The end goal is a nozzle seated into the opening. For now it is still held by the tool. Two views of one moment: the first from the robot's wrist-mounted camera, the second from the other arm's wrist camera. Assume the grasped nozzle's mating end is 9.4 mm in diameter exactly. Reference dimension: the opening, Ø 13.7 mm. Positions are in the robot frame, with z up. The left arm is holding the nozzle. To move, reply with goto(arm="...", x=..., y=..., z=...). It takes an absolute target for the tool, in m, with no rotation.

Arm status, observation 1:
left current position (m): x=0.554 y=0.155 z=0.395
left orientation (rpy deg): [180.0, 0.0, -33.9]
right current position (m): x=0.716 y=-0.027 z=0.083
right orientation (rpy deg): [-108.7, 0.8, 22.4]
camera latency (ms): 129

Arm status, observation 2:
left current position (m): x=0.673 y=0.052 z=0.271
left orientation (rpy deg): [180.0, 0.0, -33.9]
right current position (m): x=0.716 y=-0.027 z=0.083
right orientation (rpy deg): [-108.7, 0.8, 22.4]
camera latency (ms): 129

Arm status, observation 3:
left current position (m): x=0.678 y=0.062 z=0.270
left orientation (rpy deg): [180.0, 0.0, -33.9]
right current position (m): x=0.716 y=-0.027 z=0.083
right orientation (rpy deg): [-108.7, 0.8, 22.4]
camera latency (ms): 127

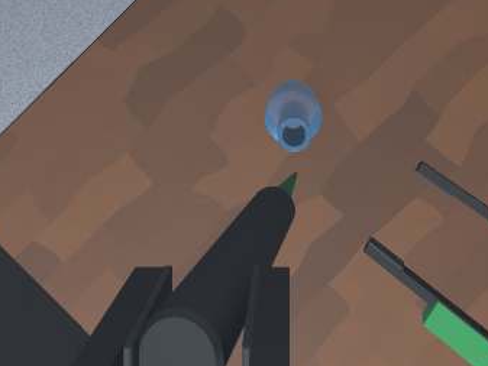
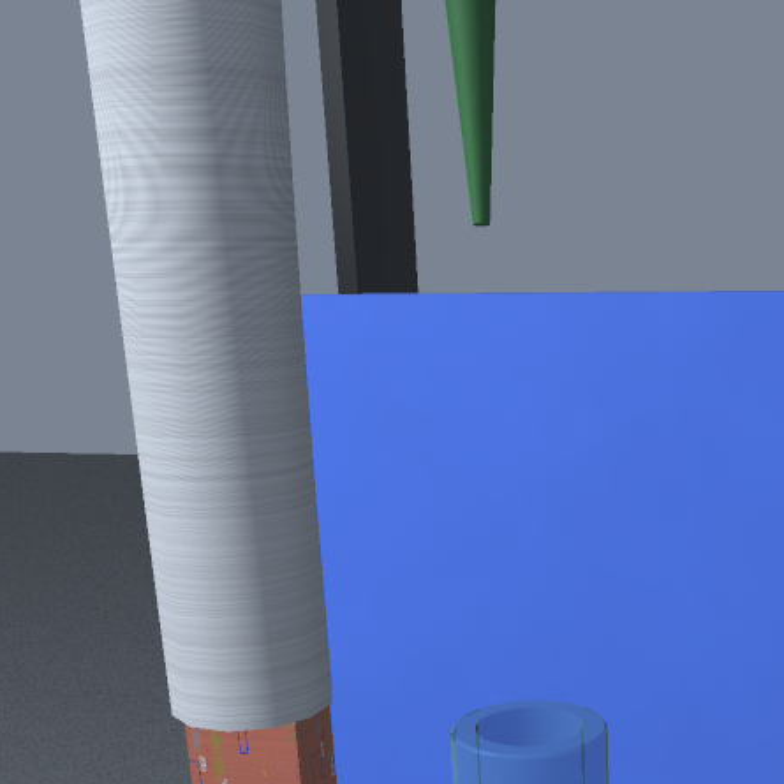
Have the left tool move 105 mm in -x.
goto(arm="left", x=0.573, y=0.062, z=0.270)
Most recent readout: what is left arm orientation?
[180.0, 0.0, -33.9]
